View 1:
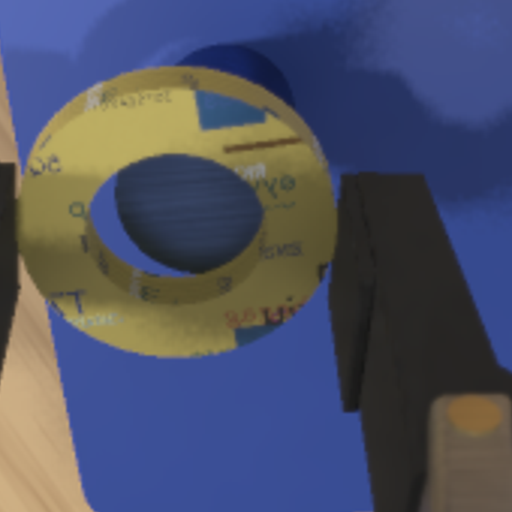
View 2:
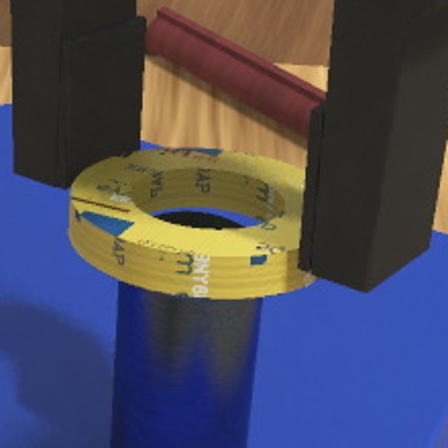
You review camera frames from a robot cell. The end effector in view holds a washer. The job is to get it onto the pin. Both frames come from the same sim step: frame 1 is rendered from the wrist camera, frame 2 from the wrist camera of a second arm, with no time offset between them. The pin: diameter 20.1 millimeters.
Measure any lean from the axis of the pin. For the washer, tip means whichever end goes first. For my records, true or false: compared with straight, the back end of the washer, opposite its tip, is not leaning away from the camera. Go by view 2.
False
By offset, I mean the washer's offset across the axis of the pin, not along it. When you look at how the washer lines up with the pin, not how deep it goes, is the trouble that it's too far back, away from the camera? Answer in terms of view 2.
No
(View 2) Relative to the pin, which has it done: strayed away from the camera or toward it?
toward
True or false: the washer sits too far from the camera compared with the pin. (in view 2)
False
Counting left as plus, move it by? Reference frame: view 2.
1.3 mm
